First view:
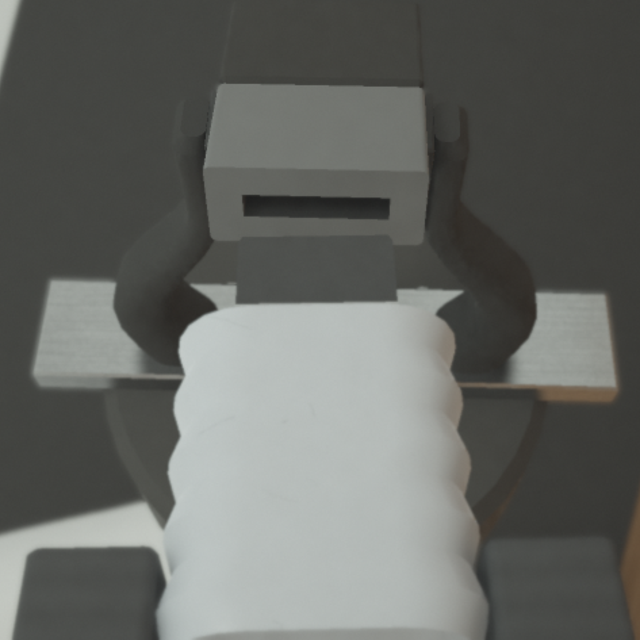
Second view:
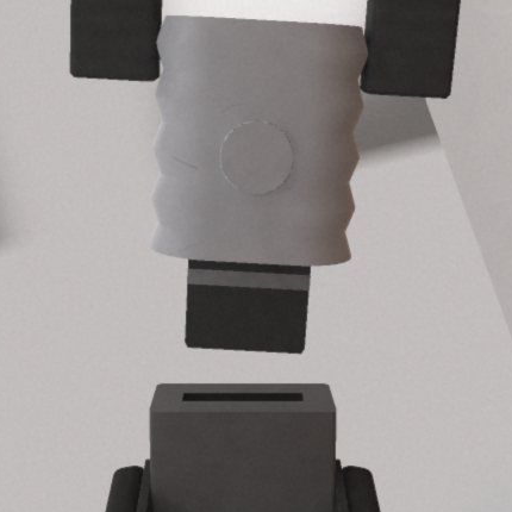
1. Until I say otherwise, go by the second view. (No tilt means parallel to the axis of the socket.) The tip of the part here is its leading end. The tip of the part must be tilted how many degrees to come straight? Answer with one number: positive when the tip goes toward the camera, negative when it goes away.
+3.3°
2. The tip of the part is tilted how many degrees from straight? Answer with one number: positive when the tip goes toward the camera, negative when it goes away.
-3.3°
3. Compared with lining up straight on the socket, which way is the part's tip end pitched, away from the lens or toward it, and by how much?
Away from the lens, 3.3°
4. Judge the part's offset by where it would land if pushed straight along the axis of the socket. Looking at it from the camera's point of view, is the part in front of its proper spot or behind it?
behind
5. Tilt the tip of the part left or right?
Right
